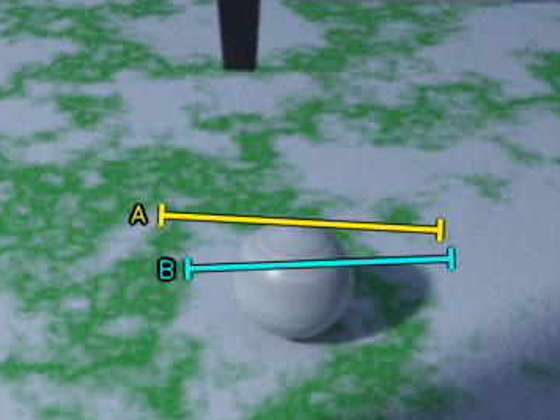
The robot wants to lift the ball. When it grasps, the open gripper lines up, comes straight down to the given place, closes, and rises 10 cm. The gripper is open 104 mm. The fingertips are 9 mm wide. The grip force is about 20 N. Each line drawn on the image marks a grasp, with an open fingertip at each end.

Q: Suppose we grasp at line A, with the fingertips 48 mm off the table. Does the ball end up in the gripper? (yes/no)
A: no
